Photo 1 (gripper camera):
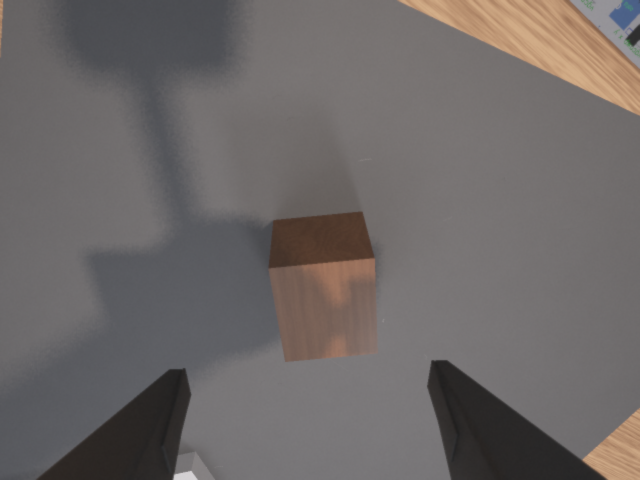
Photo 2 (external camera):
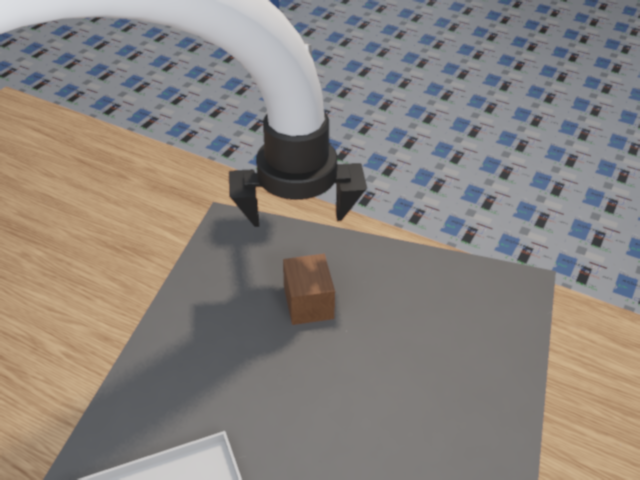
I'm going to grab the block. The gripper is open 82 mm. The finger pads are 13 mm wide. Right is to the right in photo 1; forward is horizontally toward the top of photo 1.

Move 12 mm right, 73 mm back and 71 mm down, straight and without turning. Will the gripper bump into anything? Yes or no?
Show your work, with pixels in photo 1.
Path of the gripper's tip: (309, 377) to (330, 370)
Height above the table: 106 mm to 35 mm
Nothing is in the way.
Answer: No

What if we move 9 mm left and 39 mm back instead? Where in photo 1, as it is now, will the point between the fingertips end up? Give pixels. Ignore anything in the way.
(287, 450)
